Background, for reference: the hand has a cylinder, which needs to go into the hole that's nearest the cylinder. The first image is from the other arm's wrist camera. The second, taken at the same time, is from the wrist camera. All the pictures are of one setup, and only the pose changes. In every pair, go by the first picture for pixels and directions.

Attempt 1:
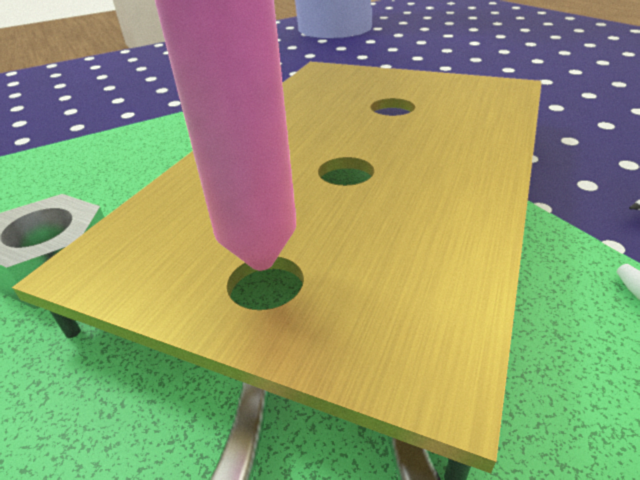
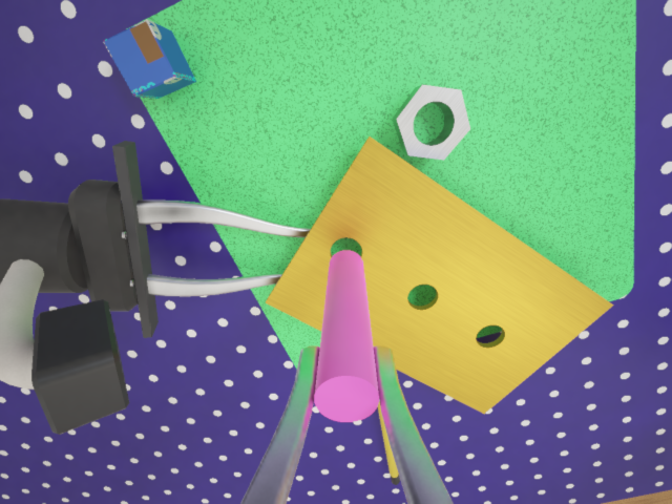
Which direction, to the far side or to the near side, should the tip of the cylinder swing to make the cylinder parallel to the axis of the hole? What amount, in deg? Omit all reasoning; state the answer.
0°
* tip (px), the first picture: (262, 262)
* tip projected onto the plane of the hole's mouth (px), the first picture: (265, 281)
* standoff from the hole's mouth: 7.3 mm

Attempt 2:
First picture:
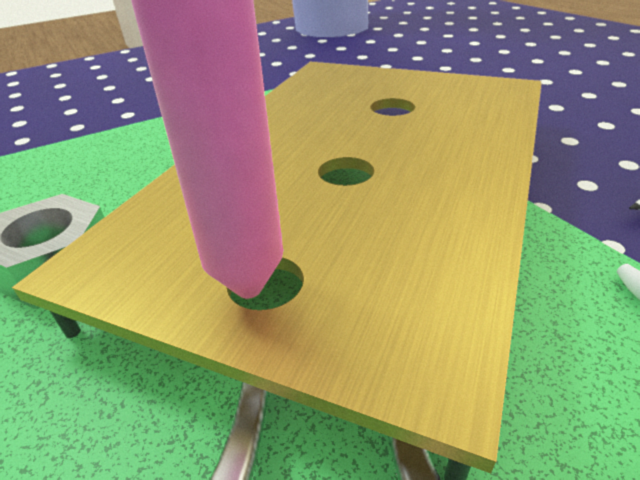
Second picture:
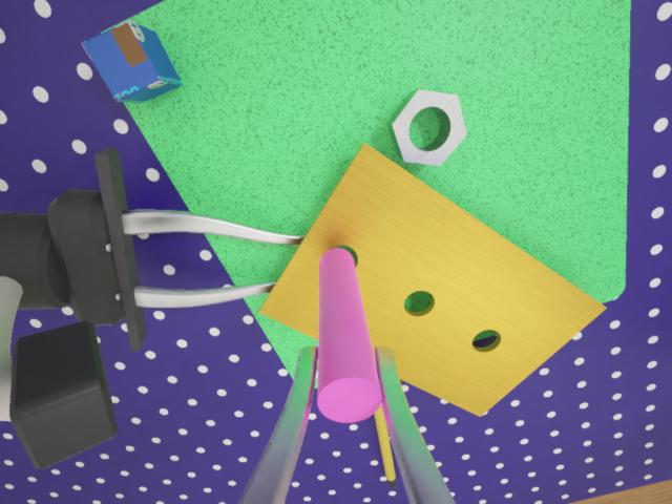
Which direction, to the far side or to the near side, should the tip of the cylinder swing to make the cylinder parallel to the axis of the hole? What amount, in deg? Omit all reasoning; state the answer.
2° to the far side
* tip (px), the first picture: (249, 290)
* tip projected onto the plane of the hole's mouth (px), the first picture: (249, 292)
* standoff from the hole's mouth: 1.0 mm
